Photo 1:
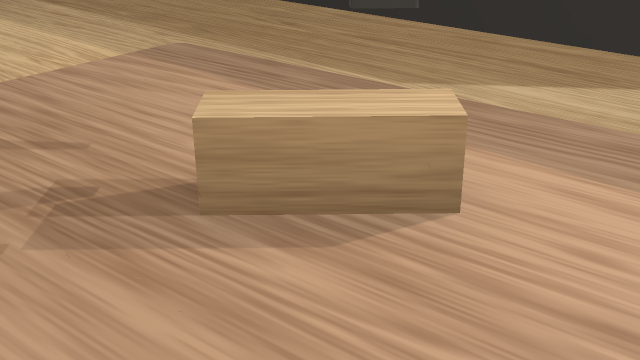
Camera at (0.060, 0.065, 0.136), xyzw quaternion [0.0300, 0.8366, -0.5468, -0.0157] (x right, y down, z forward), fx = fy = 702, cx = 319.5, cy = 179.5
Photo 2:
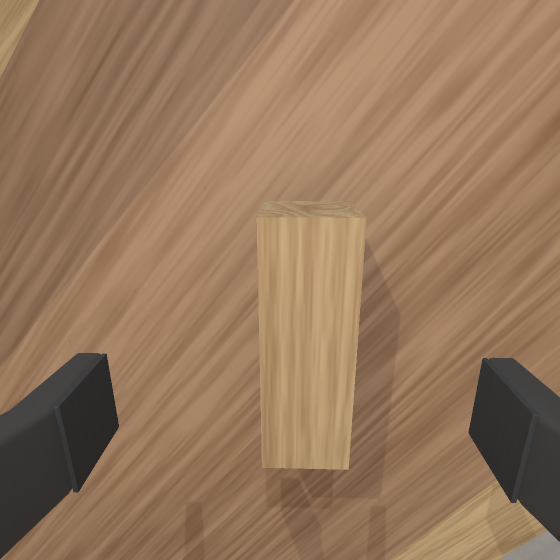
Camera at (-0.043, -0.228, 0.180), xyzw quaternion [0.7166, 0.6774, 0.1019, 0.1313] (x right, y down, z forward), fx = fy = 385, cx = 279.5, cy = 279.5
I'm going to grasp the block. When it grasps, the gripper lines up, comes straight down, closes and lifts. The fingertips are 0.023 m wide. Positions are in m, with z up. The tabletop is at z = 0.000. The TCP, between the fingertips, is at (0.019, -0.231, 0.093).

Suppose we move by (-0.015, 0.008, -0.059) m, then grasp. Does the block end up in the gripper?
Yes

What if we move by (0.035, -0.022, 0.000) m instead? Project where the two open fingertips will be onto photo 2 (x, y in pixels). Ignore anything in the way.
(67, 490) and (387, 498)

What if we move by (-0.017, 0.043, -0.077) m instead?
(278, 249) and (500, 250)

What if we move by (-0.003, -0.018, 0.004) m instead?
(37, 391) and (411, 397)

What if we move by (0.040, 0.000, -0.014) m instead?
(155, 467) and (443, 473)

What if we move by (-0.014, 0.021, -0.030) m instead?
(206, 297) and (503, 299)

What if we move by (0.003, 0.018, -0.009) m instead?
(188, 380) and (524, 385)

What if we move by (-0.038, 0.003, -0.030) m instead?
(141, 227) and (453, 228)
